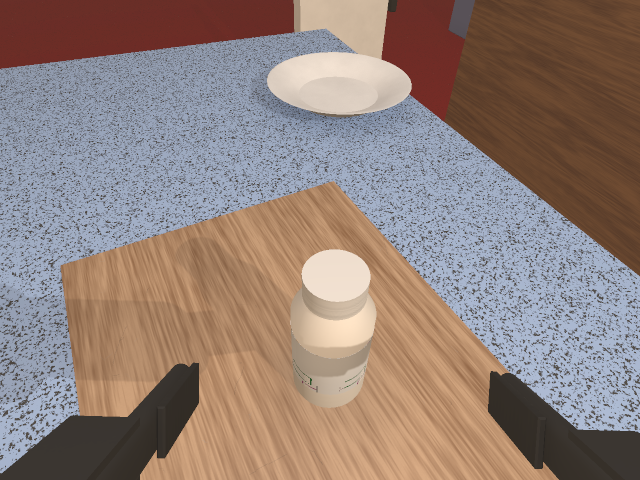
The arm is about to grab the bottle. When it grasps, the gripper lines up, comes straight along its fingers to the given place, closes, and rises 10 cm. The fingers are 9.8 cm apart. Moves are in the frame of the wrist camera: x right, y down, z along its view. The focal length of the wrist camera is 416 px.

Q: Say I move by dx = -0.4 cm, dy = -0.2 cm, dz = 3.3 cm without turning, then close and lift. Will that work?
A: No

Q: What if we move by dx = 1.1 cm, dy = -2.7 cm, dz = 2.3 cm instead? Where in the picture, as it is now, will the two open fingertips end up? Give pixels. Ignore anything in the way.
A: [244, 295] and [492, 302]

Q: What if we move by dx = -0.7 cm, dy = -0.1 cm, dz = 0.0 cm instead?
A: [177, 379] and [466, 387]
